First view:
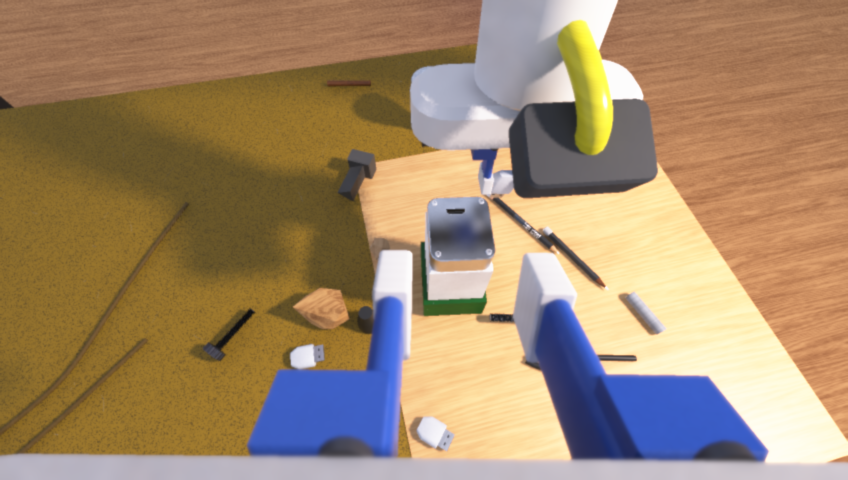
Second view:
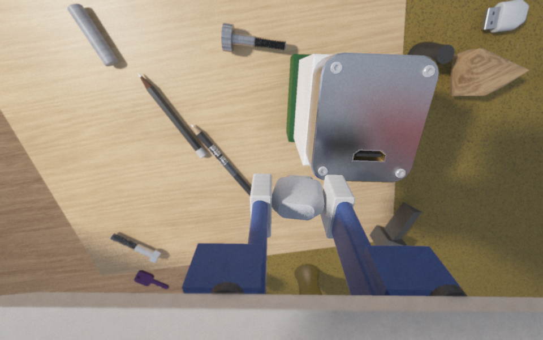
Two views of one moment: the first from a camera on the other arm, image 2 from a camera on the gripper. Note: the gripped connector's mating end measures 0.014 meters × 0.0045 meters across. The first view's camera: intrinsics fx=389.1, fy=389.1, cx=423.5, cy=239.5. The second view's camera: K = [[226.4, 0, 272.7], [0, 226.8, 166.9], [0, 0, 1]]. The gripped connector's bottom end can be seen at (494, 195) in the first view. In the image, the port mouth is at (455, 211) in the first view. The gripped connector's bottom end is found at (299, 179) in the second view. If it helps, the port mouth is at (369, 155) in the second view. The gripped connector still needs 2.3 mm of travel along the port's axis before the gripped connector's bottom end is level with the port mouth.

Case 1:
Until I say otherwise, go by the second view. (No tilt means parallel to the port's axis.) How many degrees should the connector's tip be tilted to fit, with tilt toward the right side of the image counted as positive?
-9°
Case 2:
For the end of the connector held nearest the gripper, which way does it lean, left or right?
left
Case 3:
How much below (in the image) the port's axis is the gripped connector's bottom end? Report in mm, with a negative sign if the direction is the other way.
11
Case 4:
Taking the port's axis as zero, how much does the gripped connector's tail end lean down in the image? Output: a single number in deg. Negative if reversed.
-3
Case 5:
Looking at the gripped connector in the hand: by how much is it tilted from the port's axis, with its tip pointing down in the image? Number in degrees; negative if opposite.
3
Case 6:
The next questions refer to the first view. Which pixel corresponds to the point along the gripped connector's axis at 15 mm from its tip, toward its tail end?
(501, 184)
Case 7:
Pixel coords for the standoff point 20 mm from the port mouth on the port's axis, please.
(457, 196)
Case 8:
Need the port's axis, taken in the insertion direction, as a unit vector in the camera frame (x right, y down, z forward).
[-0.01, 0.48, 0.88]
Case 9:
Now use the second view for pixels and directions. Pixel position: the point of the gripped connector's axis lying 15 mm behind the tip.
(297, 193)
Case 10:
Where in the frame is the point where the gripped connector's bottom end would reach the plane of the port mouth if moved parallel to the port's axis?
(298, 177)
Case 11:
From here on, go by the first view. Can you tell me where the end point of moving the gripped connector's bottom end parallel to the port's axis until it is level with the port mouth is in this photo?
(494, 196)
